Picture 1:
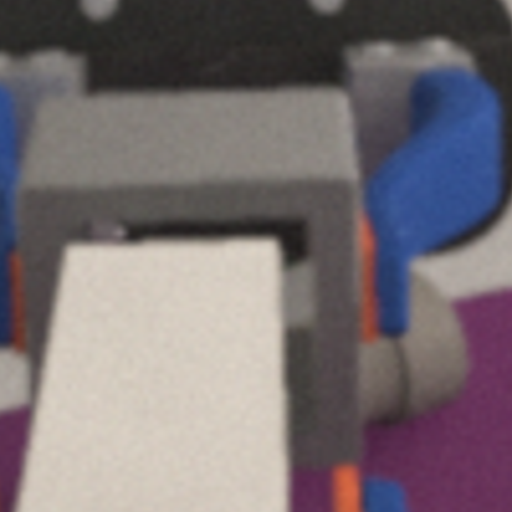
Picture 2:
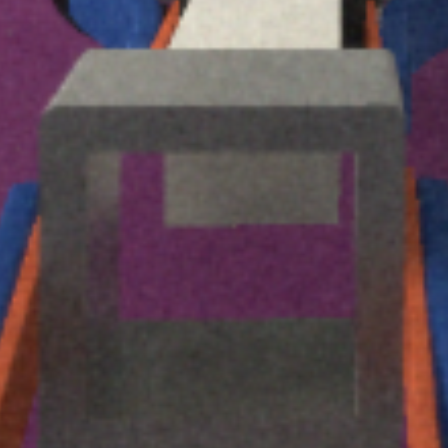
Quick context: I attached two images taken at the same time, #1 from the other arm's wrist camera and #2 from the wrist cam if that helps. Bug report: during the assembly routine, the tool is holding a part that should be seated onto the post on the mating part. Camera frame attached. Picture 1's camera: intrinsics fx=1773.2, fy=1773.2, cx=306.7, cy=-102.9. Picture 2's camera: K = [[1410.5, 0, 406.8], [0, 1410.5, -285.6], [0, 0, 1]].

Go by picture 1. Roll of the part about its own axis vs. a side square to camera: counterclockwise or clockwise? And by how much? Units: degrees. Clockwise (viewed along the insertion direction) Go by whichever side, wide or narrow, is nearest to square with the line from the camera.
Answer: Clockwise, 4°
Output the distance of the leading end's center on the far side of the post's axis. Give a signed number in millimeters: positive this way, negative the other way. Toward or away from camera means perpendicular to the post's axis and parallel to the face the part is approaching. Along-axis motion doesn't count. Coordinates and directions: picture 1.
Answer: 3.7
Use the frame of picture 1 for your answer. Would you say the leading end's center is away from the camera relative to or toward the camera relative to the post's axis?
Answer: Away
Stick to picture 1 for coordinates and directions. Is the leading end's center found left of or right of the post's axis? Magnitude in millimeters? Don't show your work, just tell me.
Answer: Right, 1.3 mm
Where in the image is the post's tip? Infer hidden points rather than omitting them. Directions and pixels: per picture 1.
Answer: [176, 335]
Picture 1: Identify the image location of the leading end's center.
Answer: [193, 331]
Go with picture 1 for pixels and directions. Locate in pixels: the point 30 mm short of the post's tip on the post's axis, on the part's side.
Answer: [187, 166]
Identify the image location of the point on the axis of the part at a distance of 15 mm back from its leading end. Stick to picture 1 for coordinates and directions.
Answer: [197, 244]
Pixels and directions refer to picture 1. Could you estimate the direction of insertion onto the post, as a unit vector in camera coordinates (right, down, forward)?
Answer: [0.03, 0.31, -0.95]
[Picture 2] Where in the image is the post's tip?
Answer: [252, 138]
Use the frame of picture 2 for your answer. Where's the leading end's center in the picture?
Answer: [237, 204]
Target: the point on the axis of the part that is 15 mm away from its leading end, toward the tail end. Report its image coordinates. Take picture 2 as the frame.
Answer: [224, 273]
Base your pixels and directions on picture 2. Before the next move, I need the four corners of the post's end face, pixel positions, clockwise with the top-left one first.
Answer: [166, 52], [340, 52], [338, 224], [164, 225]
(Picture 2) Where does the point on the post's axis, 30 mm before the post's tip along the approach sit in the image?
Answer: [230, 270]
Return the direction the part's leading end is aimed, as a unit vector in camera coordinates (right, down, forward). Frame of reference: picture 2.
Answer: [-0.05, -0.02, 1.00]
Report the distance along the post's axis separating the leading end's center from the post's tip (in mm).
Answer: 6.6 mm
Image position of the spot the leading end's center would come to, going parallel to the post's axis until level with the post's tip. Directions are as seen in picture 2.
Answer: [241, 178]
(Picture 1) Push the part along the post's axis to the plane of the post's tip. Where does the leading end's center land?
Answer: [190, 375]
